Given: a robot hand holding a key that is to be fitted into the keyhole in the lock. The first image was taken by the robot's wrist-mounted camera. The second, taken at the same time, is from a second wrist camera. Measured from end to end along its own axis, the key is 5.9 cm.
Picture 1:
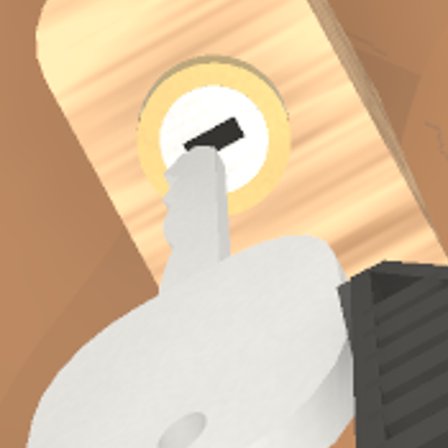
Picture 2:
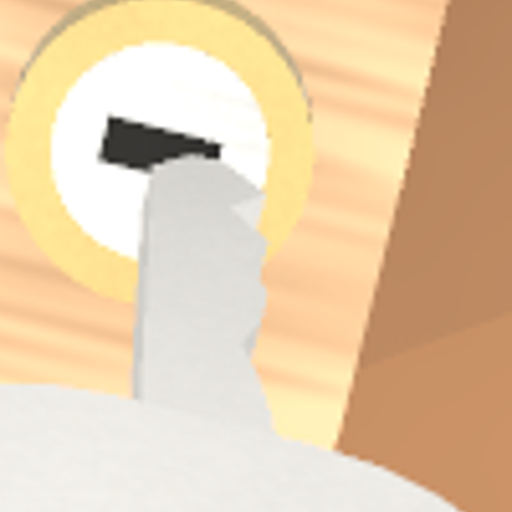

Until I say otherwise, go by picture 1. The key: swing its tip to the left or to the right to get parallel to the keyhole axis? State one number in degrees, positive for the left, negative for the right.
0.0
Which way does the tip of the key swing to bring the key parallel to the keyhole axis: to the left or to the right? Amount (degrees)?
0.0 degrees
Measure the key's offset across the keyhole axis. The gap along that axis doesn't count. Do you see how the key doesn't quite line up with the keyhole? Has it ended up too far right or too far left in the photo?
It's ended up too far left.
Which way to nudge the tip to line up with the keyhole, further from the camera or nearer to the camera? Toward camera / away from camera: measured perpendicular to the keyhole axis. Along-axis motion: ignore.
nearer
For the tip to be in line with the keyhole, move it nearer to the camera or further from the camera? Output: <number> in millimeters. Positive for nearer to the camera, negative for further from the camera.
+1.2
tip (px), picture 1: (194, 160)
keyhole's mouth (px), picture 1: (214, 140)
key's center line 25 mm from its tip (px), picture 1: (194, 263)
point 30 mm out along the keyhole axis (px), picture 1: (219, 262)
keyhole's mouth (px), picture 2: (159, 151)
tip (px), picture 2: (204, 180)
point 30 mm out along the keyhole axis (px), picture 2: (148, 399)
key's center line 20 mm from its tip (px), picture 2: (204, 340)
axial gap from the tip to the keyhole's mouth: 2.6 mm
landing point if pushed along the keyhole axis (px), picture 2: (204, 162)
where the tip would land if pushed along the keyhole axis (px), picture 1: (194, 151)
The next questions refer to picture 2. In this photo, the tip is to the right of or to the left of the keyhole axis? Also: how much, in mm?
2.6 mm right
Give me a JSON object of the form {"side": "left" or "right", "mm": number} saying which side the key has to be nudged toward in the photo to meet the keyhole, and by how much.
{"side": "left", "mm": 2.6}
